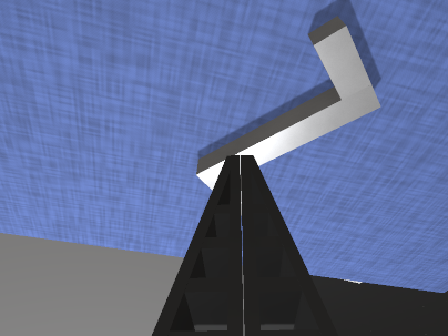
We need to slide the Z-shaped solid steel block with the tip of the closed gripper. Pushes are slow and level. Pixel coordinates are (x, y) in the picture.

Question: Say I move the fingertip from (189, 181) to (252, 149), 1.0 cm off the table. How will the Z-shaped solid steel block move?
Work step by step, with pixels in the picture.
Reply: In the picture, it goes mostly right.
The center of mass is at (278, 136).
The push's line passes through the center of mass.
Pushing right, through the center of mass, slides it with almost no turn.
Answer: It slides along with almost no turn.
